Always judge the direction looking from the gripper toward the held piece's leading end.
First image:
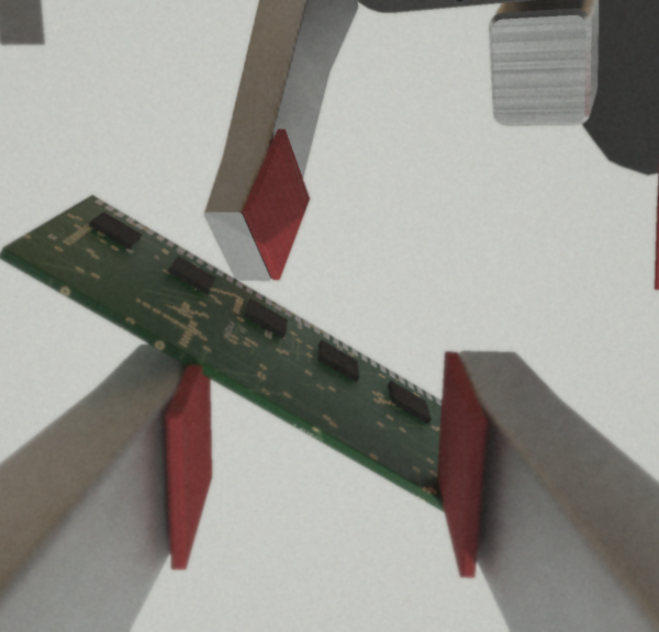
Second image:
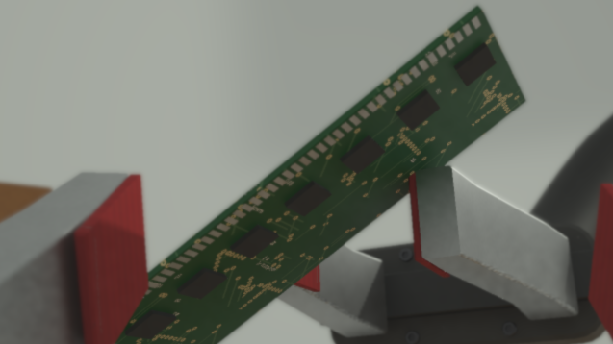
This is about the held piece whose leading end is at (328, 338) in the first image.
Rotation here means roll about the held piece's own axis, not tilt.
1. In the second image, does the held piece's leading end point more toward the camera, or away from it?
toward
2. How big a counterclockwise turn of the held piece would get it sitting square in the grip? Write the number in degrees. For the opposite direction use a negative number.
31
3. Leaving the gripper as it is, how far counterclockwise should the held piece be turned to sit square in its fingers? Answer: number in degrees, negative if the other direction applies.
31
